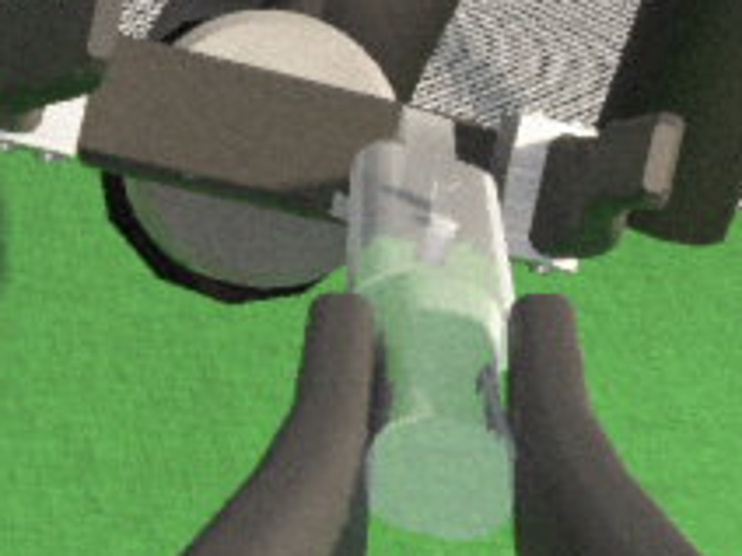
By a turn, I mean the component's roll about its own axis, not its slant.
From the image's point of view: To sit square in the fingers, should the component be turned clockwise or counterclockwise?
counterclockwise

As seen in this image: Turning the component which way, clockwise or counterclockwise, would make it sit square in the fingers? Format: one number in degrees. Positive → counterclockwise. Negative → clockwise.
17
